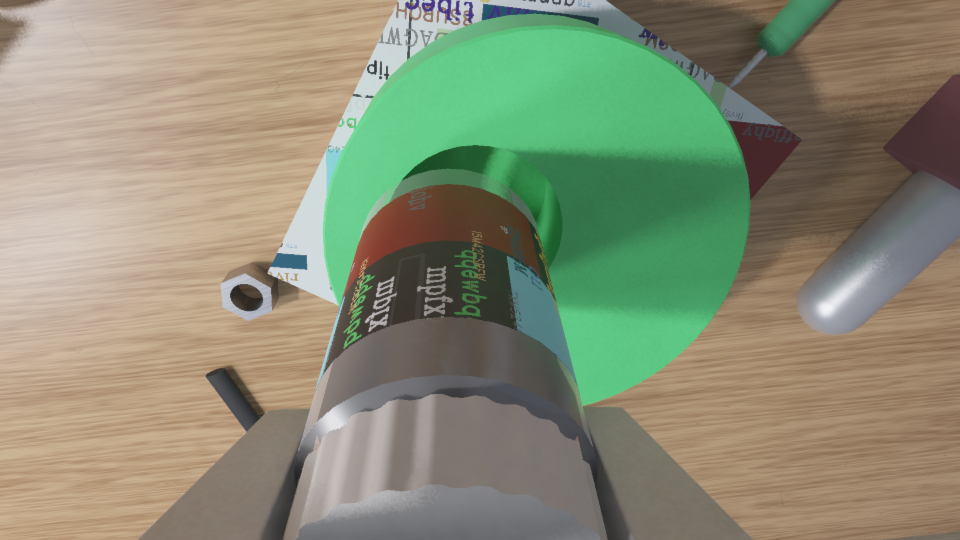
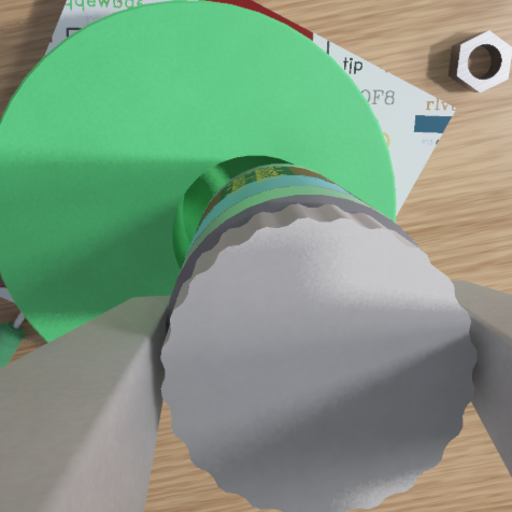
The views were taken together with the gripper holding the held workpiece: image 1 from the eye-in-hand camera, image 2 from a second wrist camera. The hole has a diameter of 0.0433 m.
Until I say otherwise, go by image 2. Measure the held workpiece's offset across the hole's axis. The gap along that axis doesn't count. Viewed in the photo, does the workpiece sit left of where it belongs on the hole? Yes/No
No

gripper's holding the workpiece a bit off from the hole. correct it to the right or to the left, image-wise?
to the left

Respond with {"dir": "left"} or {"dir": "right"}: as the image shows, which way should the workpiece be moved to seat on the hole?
{"dir": "left"}

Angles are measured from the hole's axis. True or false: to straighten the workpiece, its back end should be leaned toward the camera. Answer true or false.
false

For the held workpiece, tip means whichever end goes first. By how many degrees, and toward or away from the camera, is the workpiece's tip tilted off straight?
4 degrees, away from the camera.
